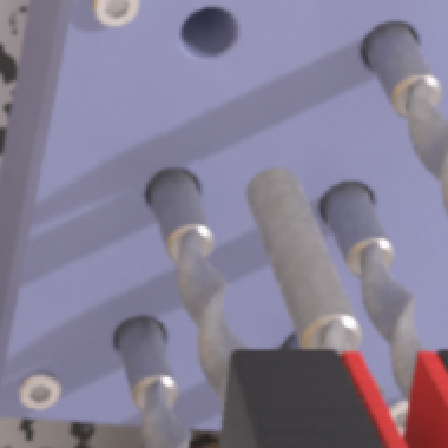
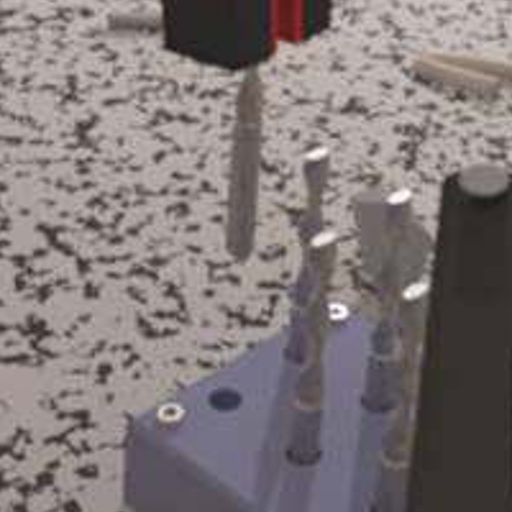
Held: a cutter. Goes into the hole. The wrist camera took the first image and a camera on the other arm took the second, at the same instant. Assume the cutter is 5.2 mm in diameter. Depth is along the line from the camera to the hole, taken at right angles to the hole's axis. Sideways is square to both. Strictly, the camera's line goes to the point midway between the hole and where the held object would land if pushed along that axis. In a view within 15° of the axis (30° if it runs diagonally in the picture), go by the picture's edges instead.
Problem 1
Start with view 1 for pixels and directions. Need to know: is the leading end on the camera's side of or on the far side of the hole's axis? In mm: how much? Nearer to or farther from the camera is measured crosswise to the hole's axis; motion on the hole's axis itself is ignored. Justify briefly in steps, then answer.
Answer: View 1: leading end at (271, 188), hole at (208, 33)
View 2: leading end at (239, 250), hole at (225, 399)
Let g be the gap along the axis, d the offset away from view 1's camera, and s the offset to the right in view 1
s ≈ 0.2 mm
In view 1 it looks 15.9 mm out along the axis: 0.48 g + 0.88 d = 15.9
In view 2 it looks 24.9 mm out along the axis: 0.78 g - 0.15 d + 0.61 s = 24.9
Solving: g = 31.9 mm, d = 0.7 mm
Final answer: 0.7 mm to the far side

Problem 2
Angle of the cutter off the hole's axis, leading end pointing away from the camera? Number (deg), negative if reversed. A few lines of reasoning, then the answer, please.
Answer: If it were straight, the cutter would be seen about 33° from end-on
It's seen about 33° from end-on
Its back end leans 33 - 33 = 0°
Final answer: 0
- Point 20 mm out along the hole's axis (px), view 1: (244, 124)
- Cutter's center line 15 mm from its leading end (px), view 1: (305, 273)
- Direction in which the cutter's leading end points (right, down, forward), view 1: [0.00, -0.55, 0.83]
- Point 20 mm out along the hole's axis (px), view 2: (231, 307)
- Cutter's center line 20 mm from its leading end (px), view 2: (246, 150)
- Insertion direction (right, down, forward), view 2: [-0.11, 0.93, 0.35]
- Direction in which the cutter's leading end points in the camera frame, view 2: [-0.11, 0.93, 0.35]
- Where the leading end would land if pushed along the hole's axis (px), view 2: (228, 399)
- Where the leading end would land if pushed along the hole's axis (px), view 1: (212, 37)

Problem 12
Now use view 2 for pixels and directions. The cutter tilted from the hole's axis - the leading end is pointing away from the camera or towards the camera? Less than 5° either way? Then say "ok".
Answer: ok

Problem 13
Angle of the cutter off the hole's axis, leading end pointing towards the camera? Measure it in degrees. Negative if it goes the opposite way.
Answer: 0
